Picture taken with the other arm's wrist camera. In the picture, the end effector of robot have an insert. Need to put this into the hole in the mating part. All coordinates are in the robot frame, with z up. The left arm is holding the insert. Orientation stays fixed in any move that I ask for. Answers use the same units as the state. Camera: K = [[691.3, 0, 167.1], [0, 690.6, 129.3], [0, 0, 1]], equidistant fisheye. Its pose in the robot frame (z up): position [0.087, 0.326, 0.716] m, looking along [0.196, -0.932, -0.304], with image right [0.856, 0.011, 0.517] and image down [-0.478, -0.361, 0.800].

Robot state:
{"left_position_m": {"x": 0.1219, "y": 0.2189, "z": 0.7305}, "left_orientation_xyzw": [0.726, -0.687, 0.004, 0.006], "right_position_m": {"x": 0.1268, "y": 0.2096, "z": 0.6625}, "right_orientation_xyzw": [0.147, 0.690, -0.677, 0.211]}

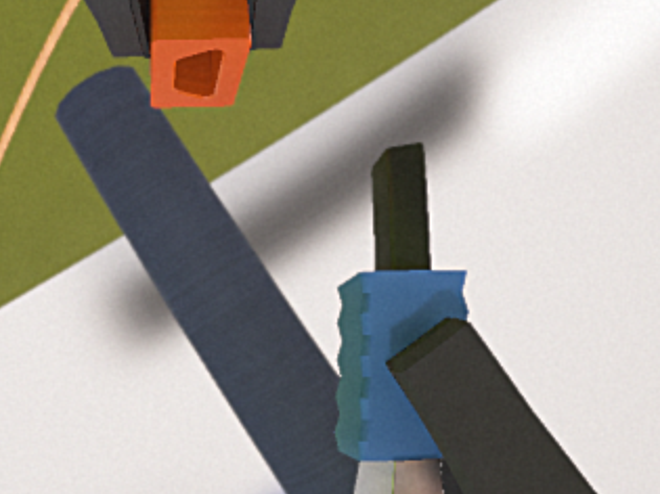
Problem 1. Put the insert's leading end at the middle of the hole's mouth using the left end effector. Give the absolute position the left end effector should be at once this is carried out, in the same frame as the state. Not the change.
{"x": 0.1020, "y": 0.2156, "z": 0.6992}

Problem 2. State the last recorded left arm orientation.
[0.726, -0.687, 0.004, 0.006]
